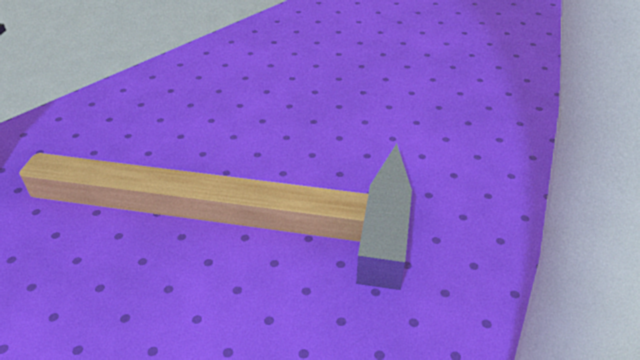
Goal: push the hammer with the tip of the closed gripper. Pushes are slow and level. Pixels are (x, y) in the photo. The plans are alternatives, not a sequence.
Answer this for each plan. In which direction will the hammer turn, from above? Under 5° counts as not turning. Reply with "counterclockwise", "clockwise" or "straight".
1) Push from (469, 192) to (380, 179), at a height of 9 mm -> counterclockwise
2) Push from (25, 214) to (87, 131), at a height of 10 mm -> clockwise
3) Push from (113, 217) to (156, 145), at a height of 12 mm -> clockwise
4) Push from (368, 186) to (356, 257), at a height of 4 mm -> straight
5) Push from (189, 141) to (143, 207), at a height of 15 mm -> counterclockwise
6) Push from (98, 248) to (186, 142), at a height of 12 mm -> clockwise
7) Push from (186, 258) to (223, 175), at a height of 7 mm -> clockwise
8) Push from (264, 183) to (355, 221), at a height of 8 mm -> counterclockwise
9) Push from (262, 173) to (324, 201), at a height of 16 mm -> counterclockwise
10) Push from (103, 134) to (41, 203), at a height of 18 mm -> counterclockwise
